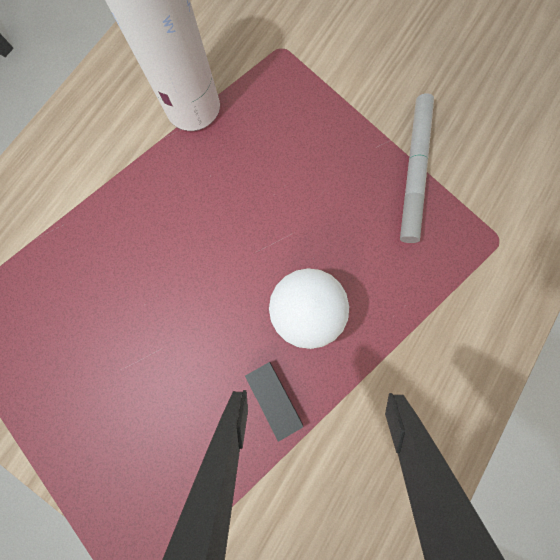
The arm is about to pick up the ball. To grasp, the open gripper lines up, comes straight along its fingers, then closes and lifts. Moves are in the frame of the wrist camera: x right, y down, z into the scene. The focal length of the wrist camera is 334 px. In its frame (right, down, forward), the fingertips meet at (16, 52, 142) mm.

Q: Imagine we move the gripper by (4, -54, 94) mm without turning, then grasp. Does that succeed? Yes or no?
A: No

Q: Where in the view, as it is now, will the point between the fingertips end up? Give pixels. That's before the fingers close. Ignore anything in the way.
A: (307, 277)

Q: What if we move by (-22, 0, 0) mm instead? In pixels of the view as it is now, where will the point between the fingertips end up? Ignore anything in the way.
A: (263, 401)

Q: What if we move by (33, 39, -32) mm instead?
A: (428, 556)

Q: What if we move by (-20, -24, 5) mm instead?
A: (270, 343)

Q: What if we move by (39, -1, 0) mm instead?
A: (407, 398)

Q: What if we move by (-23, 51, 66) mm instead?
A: (267, 444)

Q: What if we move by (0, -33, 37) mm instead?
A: (308, 315)

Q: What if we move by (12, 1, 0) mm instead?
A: (344, 404)

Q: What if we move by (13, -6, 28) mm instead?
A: (337, 369)
